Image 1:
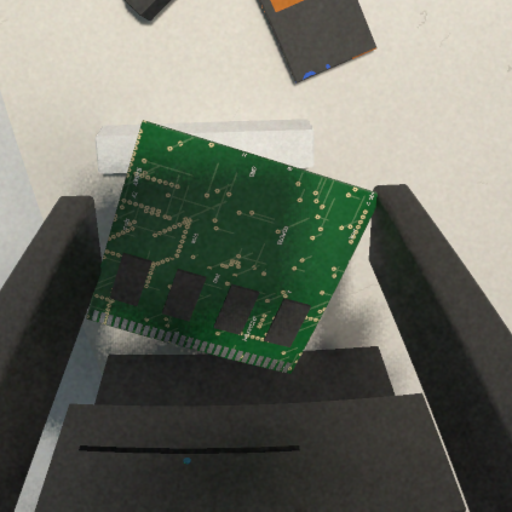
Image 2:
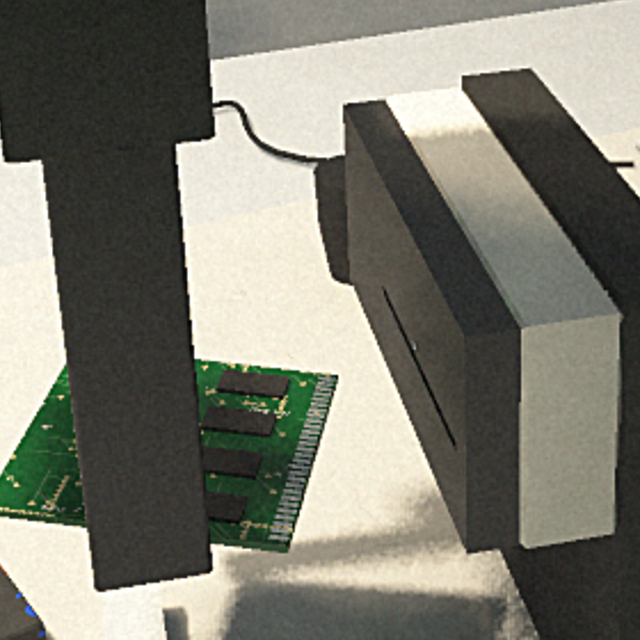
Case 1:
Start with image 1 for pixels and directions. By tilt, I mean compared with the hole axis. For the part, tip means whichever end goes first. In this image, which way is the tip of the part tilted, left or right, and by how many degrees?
Left, 20 degrees

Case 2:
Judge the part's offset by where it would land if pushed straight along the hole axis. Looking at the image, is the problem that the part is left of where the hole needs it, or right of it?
It's right of it.

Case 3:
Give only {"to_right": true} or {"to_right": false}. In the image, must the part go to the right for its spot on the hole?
{"to_right": false}

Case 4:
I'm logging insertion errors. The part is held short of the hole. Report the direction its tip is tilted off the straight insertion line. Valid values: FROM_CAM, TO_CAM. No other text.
FROM_CAM

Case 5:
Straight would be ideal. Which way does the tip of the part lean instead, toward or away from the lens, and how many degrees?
Away from the lens, 7°

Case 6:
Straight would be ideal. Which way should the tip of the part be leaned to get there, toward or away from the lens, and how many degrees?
Toward the lens, 7°

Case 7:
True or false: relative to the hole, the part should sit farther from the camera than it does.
False

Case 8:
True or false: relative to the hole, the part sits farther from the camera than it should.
True
